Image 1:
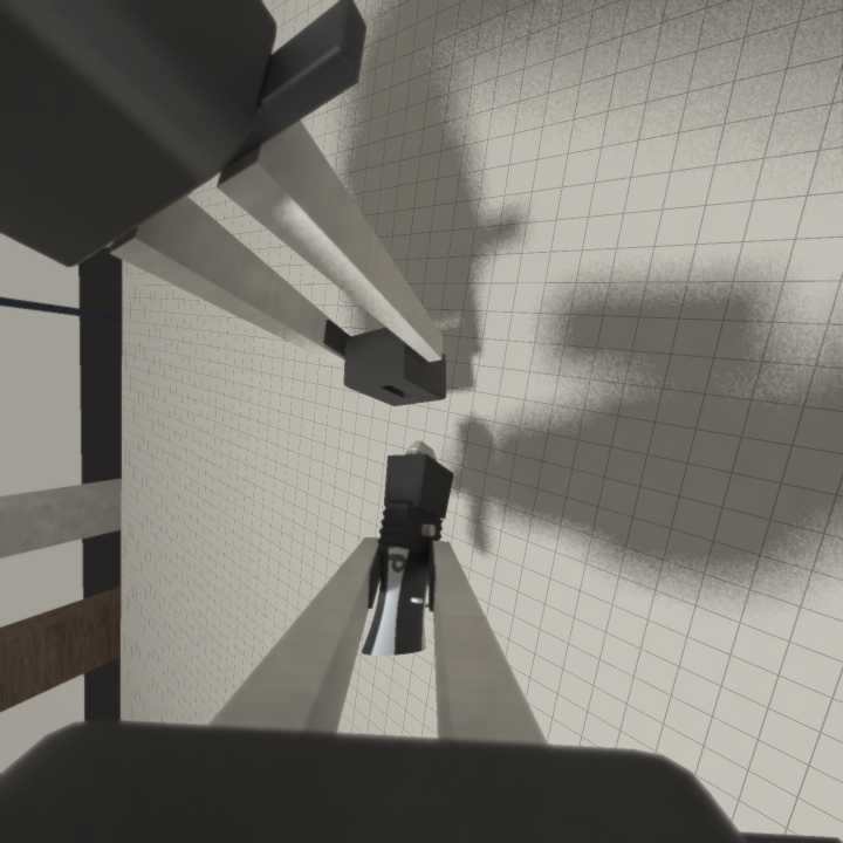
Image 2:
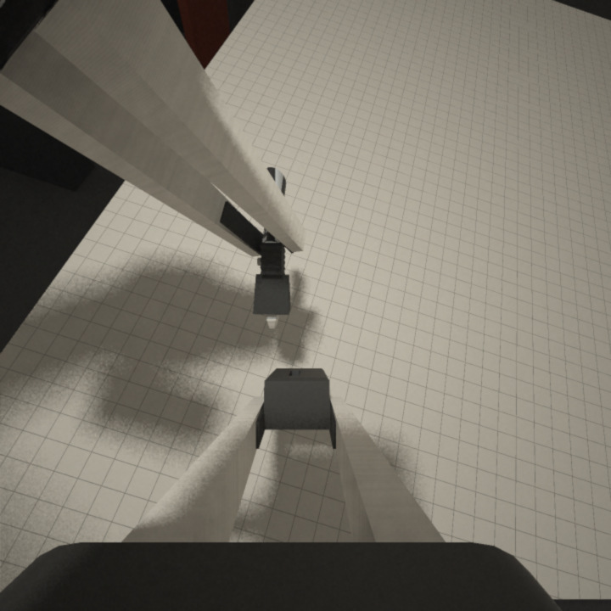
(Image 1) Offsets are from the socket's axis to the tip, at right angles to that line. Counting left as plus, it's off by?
-13.0 mm
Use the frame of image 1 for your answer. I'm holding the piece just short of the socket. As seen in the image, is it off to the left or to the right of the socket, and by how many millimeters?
To the right, 13.0 mm
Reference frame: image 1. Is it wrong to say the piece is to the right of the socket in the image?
No
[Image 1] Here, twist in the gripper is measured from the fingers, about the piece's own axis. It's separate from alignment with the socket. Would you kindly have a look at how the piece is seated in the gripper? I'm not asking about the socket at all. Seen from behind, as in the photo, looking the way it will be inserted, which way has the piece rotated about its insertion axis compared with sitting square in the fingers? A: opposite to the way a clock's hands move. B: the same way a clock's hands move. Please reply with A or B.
A
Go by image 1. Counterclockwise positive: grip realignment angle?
-30°
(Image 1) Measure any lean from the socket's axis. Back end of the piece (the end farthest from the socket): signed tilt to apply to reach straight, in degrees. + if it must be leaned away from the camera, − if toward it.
11°
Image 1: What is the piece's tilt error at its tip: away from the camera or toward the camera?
The tip is off by 11° away from the camera.
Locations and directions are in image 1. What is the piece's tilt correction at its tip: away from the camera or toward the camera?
The tip needs 11° toward the camera.
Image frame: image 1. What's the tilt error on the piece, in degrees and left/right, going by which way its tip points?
8° right
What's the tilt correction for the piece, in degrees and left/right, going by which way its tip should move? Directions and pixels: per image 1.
8° left
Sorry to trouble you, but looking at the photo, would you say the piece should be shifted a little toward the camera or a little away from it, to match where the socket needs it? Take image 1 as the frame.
away
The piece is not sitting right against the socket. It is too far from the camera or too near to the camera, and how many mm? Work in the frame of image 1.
Too near to the camera, by 3.4 mm.
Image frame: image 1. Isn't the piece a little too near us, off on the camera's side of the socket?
Yes
